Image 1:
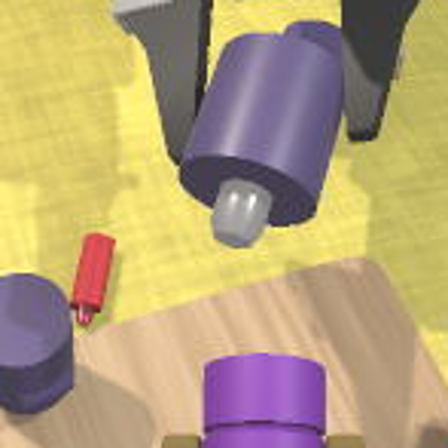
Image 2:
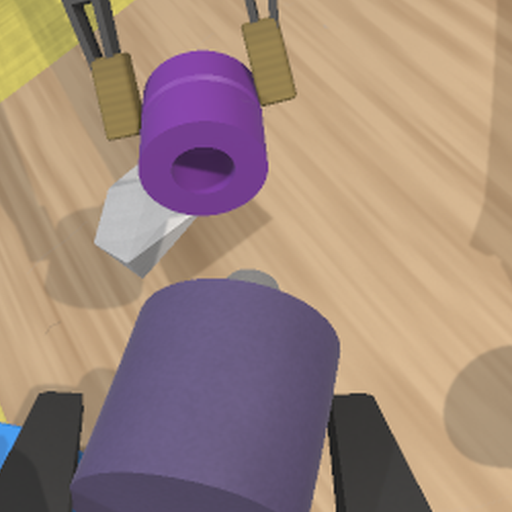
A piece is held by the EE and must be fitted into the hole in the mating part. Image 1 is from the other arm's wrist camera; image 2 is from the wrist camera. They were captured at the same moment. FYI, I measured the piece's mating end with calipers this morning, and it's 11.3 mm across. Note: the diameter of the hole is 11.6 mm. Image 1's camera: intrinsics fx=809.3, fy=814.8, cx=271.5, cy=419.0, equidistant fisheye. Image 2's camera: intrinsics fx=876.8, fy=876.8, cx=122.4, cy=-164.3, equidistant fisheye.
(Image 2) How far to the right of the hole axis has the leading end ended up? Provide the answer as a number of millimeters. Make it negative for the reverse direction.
7.4
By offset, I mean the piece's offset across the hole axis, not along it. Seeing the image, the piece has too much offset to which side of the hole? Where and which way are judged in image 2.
The right
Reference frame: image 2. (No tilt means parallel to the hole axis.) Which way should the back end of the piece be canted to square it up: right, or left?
It should be canted right.
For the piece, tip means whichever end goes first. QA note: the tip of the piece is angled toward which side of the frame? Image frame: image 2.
Right
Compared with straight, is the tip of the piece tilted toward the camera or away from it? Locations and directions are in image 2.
The tip is tilted 2° toward the camera.
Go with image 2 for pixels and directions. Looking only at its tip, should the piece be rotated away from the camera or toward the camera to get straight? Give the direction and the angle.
Away from the camera, 2°
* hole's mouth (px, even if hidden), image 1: (264, 370)
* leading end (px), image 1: (232, 240)
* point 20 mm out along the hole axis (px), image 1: (266, 273)
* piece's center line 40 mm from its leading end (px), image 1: (281, 84)
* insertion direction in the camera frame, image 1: [-0.01, 0.98, -0.20]
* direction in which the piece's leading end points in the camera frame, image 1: [-0.26, 0.95, -0.17]
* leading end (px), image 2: (252, 285)
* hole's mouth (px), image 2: (203, 170)
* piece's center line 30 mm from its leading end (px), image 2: (207, 446)
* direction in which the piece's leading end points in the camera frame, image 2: [0.30, -0.38, 0.88]
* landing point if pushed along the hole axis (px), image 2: (243, 169)
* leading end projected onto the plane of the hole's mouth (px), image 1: (228, 372)
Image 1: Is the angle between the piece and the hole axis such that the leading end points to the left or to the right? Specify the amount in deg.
left, 14°
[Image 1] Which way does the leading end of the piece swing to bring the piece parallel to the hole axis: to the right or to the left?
right
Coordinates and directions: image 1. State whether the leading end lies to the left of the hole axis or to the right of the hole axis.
left
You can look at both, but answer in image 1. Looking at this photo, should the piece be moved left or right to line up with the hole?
It should be moved right.
